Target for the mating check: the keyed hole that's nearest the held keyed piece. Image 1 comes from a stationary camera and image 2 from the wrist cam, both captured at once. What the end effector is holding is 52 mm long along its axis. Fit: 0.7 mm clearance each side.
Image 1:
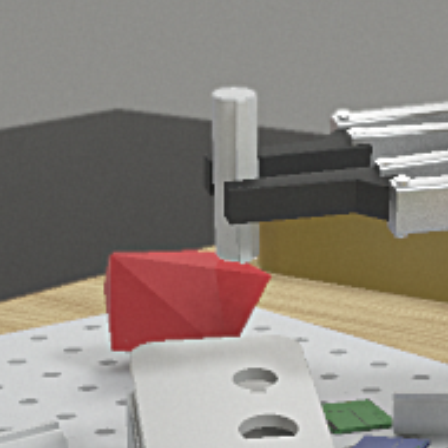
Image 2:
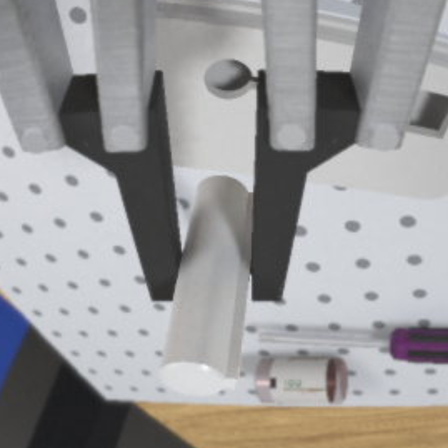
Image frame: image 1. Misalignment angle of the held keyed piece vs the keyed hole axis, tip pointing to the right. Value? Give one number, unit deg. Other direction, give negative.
1
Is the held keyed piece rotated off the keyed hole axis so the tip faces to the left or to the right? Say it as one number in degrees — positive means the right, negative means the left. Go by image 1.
1
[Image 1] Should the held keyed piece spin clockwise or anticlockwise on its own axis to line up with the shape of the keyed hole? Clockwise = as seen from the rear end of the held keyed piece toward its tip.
clockwise
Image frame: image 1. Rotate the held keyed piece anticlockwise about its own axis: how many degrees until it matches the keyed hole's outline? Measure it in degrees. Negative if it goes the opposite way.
-9
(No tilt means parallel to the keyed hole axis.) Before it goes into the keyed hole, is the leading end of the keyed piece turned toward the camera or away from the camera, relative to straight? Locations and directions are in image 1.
toward
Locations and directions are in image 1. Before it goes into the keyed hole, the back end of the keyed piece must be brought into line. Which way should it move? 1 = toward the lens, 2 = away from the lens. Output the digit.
1
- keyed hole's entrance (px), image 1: (254, 378)
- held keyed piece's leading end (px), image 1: (237, 254)
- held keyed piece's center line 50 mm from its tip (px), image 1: (234, 100)
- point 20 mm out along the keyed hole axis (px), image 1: (254, 323)
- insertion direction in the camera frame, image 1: [-0.07, 0.89, 0.45]
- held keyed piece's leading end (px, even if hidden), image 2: (222, 193)
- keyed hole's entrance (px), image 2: (228, 79)
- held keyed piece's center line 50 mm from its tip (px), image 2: (193, 371)
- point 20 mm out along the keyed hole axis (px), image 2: (227, 118)
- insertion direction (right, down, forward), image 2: [0.00, -0.82, 0.58]
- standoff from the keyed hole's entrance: 0.044 m
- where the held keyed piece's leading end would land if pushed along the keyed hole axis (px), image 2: (224, 93)
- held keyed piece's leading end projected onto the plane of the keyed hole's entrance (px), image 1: (238, 379)
